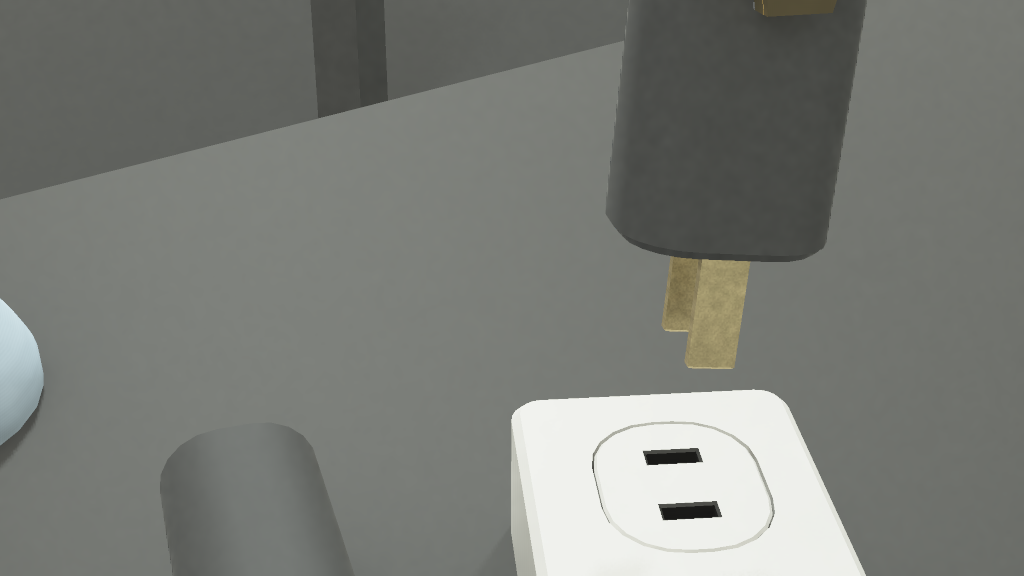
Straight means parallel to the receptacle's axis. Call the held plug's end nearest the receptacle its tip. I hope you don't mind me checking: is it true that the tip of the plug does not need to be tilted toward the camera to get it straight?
Yes
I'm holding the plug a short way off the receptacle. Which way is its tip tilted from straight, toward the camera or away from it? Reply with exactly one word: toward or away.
toward
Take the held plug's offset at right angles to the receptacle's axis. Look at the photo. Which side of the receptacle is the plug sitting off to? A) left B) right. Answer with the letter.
B
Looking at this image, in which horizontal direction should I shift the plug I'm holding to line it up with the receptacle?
To the left.
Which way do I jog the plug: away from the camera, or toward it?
away
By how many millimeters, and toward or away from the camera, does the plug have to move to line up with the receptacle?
2.3 mm away from the camera.
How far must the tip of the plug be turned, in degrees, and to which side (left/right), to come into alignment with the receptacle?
3 degrees, right
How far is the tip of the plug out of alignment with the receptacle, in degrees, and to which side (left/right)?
3 degrees, left
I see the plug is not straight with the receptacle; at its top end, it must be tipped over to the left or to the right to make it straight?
It must be tipped to the left.
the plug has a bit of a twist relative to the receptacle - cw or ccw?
ccw
